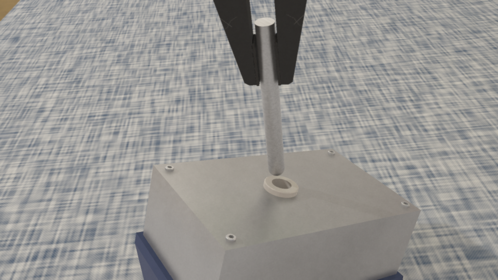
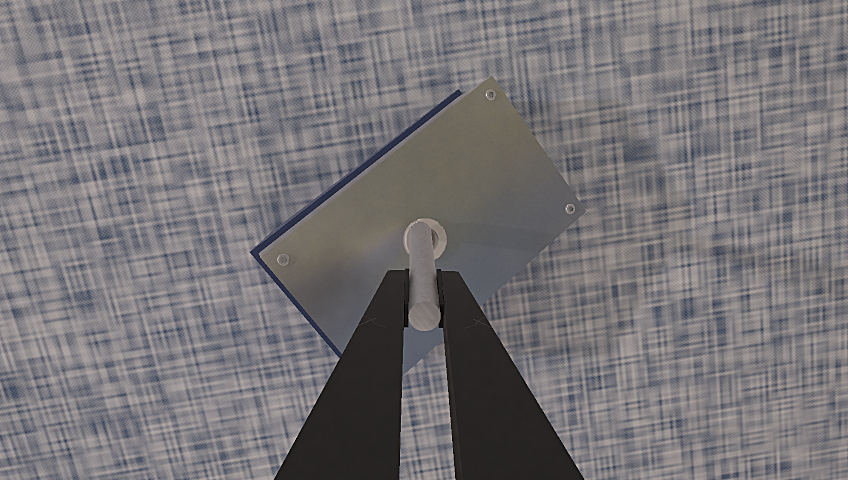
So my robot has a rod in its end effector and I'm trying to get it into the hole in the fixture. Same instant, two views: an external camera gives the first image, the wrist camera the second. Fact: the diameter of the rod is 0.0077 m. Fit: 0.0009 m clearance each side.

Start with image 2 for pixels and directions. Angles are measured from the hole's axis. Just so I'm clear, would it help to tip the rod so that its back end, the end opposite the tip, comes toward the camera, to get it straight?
No

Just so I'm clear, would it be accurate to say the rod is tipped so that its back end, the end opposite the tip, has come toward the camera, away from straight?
Yes

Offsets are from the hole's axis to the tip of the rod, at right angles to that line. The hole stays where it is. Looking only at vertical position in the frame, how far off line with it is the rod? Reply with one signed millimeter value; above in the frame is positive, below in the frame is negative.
+3.8 mm

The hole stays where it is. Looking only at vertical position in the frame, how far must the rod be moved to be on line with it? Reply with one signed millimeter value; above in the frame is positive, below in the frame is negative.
-3.8 mm

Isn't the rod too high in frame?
Yes

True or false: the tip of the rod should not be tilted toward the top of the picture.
True

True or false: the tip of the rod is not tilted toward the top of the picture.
False

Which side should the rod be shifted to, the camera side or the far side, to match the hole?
The far side, 3.1 mm.

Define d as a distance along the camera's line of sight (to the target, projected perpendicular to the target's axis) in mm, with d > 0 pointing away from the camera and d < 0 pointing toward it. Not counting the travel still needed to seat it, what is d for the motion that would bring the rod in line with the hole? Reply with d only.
3.1

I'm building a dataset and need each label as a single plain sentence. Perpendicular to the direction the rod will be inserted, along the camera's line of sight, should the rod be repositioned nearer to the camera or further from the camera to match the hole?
It should be repositioned further from the camera.
